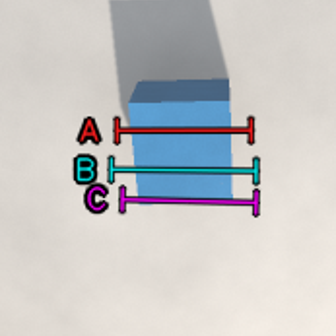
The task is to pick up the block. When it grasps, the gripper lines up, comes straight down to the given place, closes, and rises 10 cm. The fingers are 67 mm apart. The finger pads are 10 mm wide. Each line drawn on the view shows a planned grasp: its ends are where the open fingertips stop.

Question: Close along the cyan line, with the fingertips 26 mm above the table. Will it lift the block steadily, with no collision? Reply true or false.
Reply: true
